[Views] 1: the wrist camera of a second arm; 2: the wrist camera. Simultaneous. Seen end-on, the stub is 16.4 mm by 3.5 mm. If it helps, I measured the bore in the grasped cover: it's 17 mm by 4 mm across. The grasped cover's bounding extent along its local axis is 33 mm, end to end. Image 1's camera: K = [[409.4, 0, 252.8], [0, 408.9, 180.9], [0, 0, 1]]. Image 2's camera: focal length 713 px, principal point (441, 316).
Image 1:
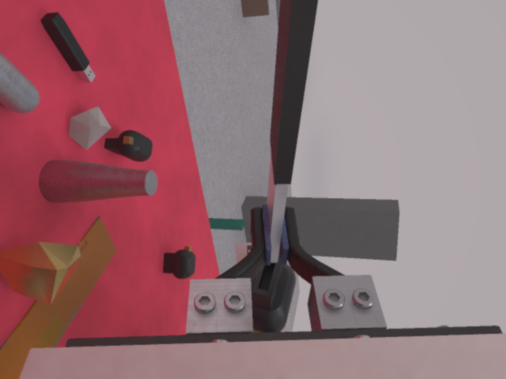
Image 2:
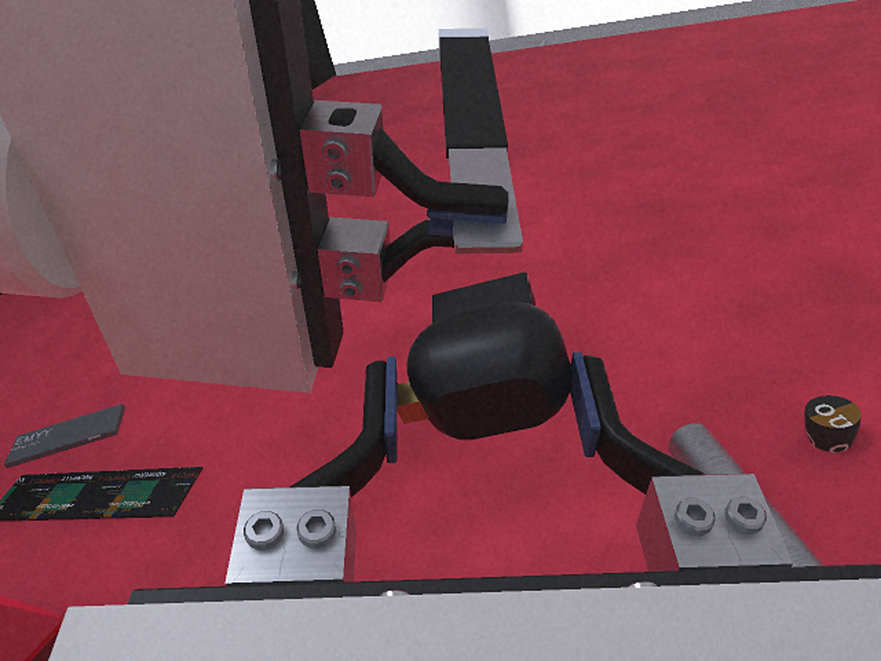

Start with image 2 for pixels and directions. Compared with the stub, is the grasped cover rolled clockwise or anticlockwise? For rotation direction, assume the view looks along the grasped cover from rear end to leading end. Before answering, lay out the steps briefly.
Across its leading end, its midline runs from (437, 308) to (530, 285)
Matched to the stub, that would run from (435, 297) to (531, 296)
So it's rolled about 18° anticlockwise
Answer: Anticlockwise
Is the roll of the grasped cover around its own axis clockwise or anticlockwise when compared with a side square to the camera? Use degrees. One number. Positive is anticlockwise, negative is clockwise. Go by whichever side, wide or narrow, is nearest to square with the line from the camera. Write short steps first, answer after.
Across its leading end, its midline runs from (437, 308) to (530, 285)
Square to the camera, that would run from (435, 300) to (531, 292)
So it's rolled about 12° anticlockwise
Answer: 12
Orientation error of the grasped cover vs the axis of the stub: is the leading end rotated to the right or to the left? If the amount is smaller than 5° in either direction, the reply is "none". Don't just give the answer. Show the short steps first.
Leading end at (483, 296)
30 mm back along its center line: (492, 399)
If it were straight, that would be at (494, 400)
The difference has a component of 2.1 px to the left
At about 5.14 px/mm, that's 2.1 / 5.14 = 0.4 mm
Its rear end leans asin(0.4 / 30) = 1° that way, so its leading end points to the right
Answer: none
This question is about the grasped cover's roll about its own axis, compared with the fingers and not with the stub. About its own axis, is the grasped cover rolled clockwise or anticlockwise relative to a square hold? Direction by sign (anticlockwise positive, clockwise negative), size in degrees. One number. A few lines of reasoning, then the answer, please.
Across its leading end, its midline runs from (437, 308) to (530, 285)
Square in the fingers, that would run from (435, 297) to (531, 296)
So it's rolled about 18° anticlockwise
Answer: 18
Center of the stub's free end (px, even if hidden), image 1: (271, 243)
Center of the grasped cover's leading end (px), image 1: (268, 270)
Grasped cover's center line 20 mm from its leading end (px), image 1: (266, 292)
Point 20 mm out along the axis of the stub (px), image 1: (268, 269)
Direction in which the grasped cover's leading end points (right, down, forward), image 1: [0.01, -0.65, -0.76]
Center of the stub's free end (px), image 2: (489, 250)
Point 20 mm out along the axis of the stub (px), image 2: (495, 306)
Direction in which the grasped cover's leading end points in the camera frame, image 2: [-0.01, -0.69, 0.73]
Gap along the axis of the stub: 16.4 mm
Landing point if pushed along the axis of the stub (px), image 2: (478, 251)
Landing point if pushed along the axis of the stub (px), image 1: (270, 249)
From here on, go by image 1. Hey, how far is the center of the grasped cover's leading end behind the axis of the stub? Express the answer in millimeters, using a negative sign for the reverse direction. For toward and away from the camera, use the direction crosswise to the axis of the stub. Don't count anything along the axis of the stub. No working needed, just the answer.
-2.5
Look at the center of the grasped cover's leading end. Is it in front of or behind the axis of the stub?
In front
